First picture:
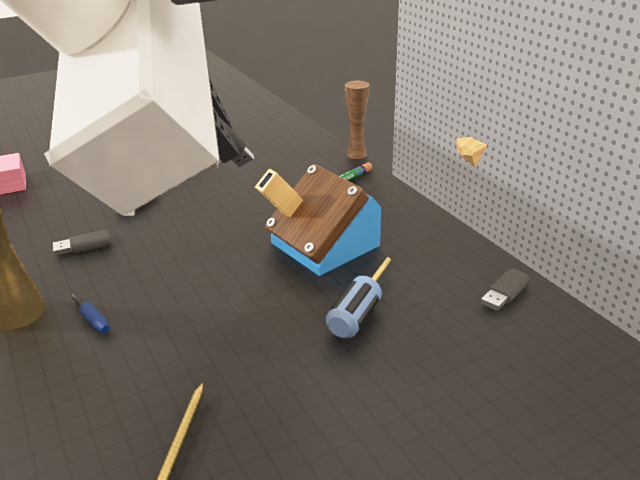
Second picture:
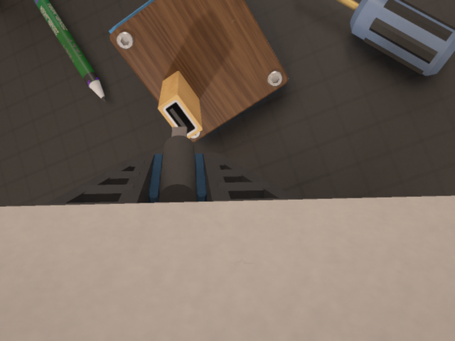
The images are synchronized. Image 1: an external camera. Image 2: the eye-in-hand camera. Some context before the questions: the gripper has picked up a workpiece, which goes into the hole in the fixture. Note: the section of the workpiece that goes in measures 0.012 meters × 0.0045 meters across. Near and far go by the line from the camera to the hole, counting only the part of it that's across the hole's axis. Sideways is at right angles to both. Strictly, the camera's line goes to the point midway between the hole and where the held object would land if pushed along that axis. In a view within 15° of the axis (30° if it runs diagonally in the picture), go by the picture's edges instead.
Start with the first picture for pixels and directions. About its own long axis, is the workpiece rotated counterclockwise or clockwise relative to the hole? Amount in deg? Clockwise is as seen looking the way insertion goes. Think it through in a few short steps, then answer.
Across its tip, its midline runs from [238, 165] to [253, 156]
Matched to the hole, that would run from [240, 168] to [251, 154]
So it's rolled about 34° clockwise
Answer: clockwise, 34 degrees
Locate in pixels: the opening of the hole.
[265, 180]
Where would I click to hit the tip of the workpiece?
[246, 161]
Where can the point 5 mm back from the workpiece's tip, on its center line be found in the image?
[241, 156]
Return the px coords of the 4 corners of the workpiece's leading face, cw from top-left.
[238, 162], [253, 154], [254, 159], [239, 167]
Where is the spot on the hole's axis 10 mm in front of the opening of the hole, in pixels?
[257, 172]
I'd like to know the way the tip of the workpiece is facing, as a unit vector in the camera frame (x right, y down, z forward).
[0.48, 0.46, 0.74]
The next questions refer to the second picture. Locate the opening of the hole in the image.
[180, 118]
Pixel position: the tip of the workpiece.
[179, 144]
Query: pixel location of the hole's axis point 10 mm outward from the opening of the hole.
[180, 128]
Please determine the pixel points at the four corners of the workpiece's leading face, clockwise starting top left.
[172, 126], [186, 126], [187, 161], [173, 161]
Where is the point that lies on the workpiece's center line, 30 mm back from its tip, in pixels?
[178, 192]
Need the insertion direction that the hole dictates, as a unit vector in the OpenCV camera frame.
[-0.10, -0.46, 0.88]
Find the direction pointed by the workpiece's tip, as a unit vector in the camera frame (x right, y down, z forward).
[-0.10, -0.46, 0.88]
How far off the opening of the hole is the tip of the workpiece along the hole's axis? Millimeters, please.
23.4 mm
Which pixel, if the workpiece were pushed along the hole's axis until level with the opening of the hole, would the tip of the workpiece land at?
[180, 118]
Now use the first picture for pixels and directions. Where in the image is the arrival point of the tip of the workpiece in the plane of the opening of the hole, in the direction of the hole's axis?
[265, 180]
